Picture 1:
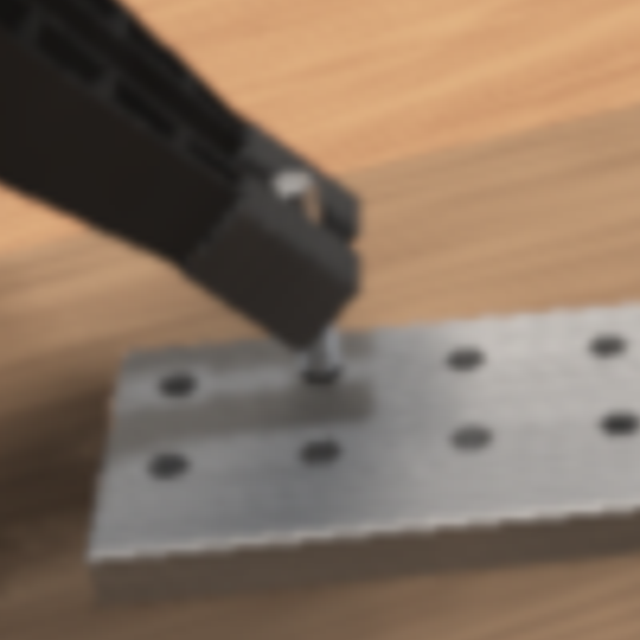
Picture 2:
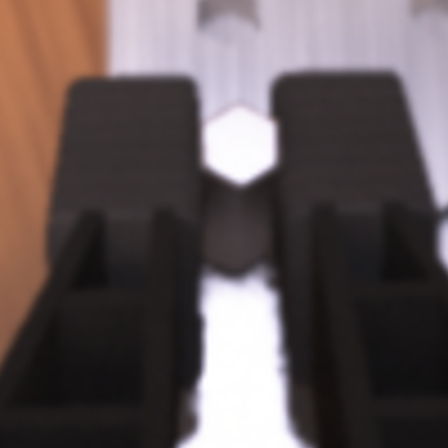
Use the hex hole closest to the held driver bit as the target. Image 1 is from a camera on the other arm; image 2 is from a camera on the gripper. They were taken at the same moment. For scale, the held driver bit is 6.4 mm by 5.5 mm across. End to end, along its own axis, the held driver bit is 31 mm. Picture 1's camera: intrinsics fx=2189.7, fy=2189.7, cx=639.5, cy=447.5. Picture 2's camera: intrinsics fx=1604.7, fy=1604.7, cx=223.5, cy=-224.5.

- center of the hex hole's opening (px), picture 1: (322, 372)
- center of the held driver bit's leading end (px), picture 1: (320, 365)
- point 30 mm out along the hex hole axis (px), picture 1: (295, 194)
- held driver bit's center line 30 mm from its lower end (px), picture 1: (292, 187)
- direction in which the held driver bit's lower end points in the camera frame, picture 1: [0.04, 0.81, 0.59]
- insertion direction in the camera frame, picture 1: [0.04, 0.81, 0.59]
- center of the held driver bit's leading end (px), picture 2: (234, 238)
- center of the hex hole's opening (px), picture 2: (234, 240)
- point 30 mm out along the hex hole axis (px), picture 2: (239, 149)
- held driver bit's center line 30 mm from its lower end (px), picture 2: (240, 147)
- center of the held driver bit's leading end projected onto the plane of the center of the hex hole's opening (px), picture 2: (234, 241)
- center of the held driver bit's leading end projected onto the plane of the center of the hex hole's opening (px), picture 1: (321, 372)
